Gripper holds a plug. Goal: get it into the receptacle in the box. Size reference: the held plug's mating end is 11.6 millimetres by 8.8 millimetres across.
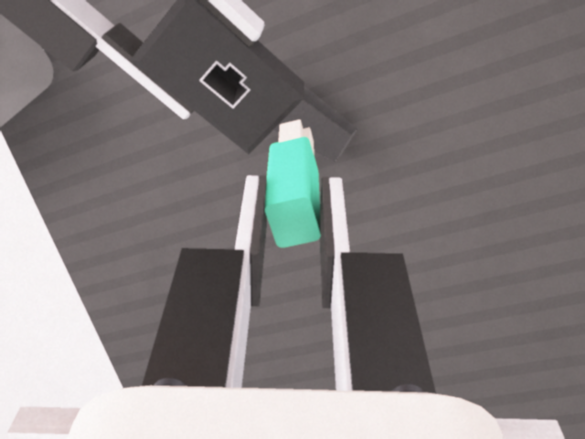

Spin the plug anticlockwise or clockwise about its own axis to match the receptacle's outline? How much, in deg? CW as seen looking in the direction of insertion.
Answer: Anticlockwise, 33 deg

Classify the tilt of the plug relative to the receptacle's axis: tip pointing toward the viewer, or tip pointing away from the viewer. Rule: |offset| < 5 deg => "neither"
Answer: neither

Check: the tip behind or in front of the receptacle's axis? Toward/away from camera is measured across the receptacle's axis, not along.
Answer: Behind

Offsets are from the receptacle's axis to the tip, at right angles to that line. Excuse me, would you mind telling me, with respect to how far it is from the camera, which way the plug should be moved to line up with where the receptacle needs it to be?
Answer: Nearer the camera

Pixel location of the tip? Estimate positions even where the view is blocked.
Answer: (294, 138)

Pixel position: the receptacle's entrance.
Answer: (224, 85)

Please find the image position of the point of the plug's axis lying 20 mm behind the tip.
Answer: (294, 167)

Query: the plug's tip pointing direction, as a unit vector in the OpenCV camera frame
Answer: [0.01, -0.54, 0.84]

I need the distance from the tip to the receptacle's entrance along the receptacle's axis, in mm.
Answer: 0.9 mm

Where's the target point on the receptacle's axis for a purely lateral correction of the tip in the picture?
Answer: (224, 86)

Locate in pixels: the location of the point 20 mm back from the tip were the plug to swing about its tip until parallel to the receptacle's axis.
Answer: (294, 167)

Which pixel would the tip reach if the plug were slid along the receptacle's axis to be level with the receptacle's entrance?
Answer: (294, 136)
